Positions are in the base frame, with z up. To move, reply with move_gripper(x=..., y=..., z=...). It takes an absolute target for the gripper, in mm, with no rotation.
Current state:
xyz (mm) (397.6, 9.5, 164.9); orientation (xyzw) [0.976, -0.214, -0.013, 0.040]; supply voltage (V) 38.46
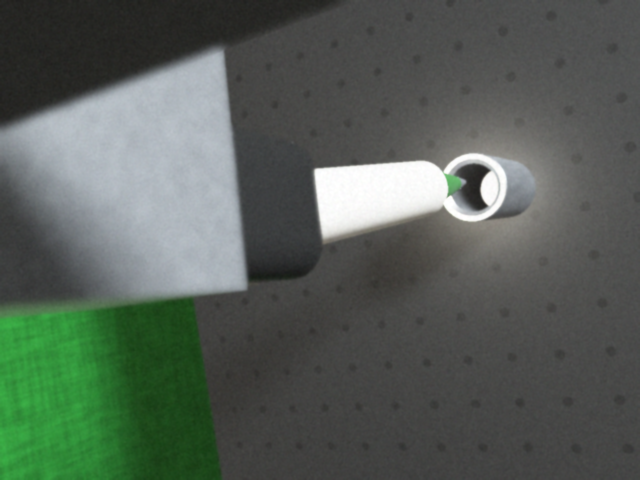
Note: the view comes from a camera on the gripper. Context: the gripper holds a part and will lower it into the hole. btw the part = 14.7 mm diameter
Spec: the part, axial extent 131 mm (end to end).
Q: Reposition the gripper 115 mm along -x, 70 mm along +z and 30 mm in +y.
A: move_gripper(x=282.6, y=39.5, z=234.9)
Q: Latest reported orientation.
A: [0.976, -0.214, -0.013, 0.040]
